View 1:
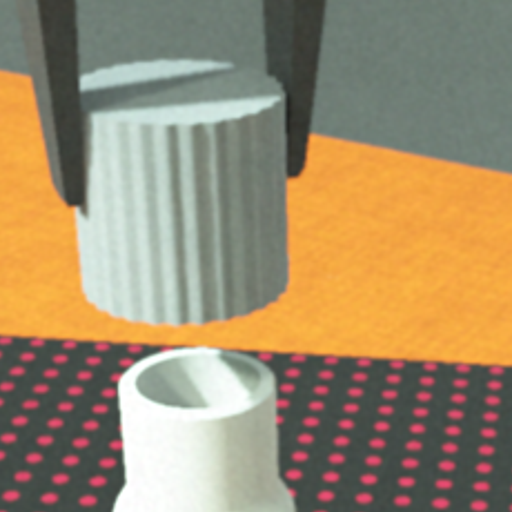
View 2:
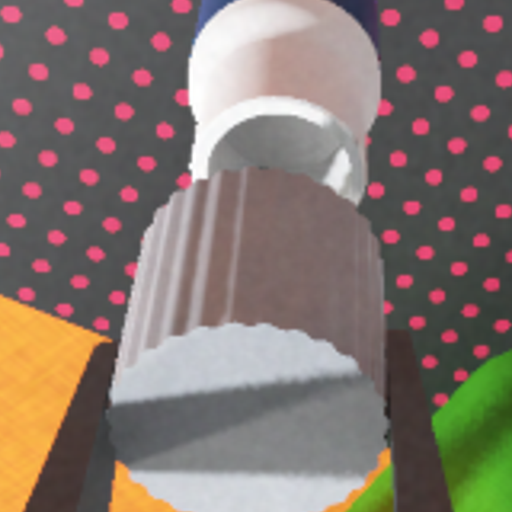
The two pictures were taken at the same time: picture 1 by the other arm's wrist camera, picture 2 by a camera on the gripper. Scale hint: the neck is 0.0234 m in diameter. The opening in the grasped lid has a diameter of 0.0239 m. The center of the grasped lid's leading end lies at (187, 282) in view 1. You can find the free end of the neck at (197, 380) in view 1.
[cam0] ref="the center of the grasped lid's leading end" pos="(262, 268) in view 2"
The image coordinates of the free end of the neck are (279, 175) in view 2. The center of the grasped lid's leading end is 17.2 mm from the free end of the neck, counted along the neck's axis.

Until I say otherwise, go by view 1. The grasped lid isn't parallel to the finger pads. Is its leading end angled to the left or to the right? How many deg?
right, 1 deg
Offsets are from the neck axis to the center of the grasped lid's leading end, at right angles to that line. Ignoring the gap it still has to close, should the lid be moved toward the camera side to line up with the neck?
No
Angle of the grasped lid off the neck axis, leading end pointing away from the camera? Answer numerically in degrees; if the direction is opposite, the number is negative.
0
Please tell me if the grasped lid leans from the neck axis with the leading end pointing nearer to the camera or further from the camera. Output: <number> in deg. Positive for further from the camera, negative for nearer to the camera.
0
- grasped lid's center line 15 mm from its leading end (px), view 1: (181, 184)
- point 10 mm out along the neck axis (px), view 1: (194, 320)
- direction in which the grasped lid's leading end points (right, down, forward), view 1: [-0.03, 0.86, 0.50]
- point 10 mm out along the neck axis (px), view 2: (276, 218)
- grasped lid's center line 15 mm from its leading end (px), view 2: (255, 347)
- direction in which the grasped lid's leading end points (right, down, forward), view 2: [-0.05, -0.61, 0.79]
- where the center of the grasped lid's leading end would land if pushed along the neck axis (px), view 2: (268, 190)
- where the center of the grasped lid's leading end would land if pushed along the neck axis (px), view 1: (193, 388)
